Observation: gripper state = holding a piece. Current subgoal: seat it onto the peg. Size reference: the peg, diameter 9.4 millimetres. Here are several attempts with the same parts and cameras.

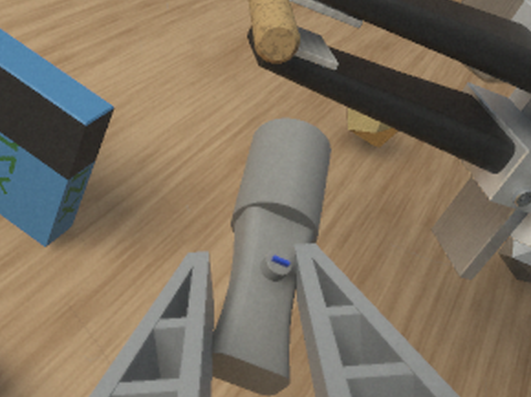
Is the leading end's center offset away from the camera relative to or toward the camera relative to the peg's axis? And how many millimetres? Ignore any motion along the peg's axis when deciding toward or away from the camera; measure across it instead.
Away, 7.3 mm
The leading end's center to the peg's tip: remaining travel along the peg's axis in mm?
28.5 mm

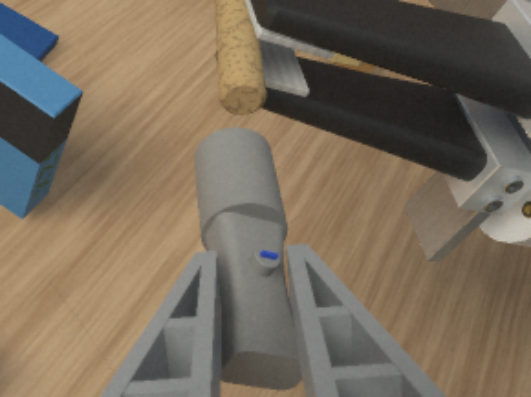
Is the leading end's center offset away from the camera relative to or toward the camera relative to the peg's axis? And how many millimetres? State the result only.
Toward, 0.6 mm
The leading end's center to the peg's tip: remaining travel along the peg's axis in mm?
16.6 mm

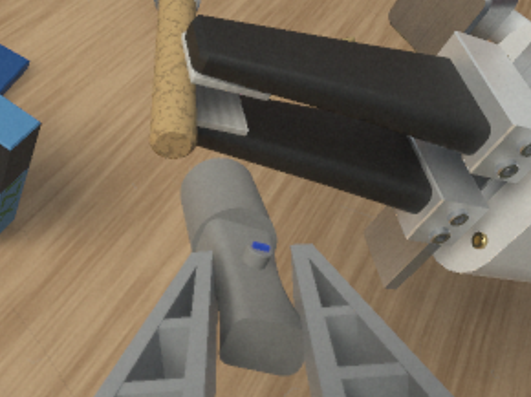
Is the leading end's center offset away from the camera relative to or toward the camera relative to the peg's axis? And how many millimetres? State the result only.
Toward, 1.2 mm
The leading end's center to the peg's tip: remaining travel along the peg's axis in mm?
13.9 mm

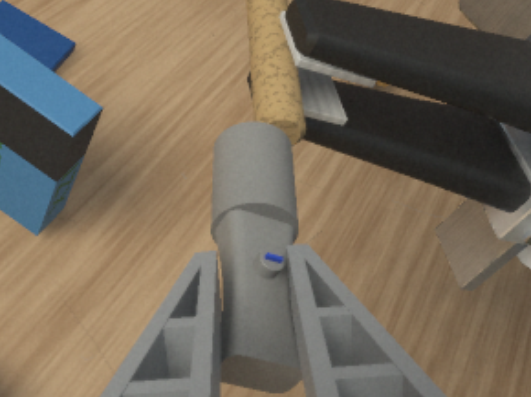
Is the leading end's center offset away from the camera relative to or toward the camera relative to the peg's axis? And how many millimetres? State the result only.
Toward, 0.9 mm
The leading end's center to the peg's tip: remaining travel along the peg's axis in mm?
4.3 mm

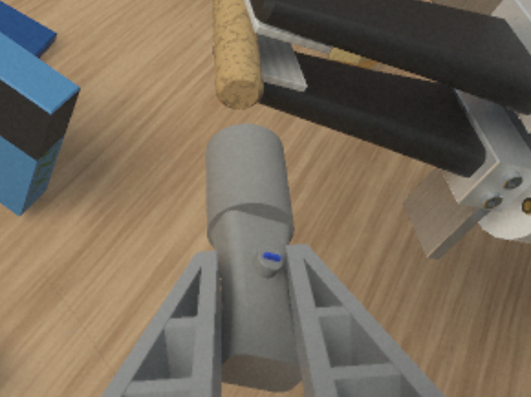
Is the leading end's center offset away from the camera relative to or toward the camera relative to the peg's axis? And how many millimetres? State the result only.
0.0 mm
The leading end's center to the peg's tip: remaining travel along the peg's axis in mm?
16.6 mm

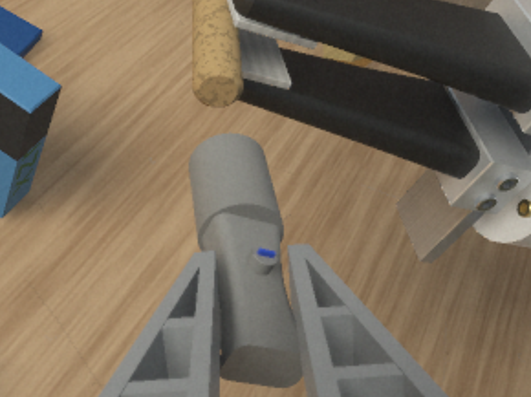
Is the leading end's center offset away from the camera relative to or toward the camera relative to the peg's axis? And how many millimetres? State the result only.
Away, 7.1 mm
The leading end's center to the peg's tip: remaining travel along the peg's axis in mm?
12.0 mm

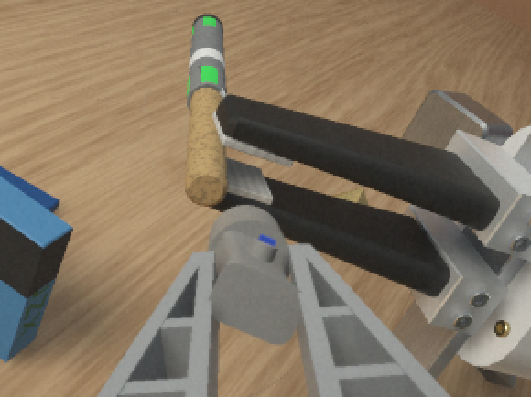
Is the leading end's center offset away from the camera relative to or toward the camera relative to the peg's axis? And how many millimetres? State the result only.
Away, 0.4 mm
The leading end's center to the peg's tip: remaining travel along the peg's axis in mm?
21.0 mm

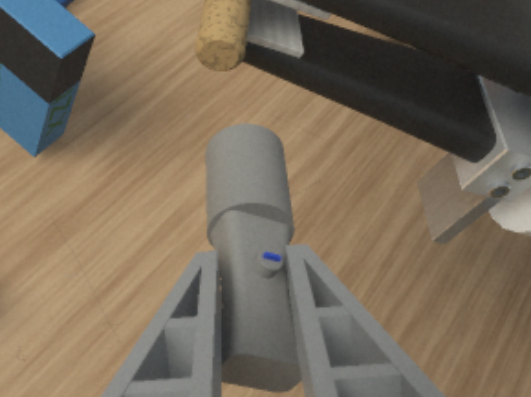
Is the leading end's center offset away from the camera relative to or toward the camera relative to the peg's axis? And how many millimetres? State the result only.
Away, 6.2 mm
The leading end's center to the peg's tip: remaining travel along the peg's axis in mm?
18.0 mm
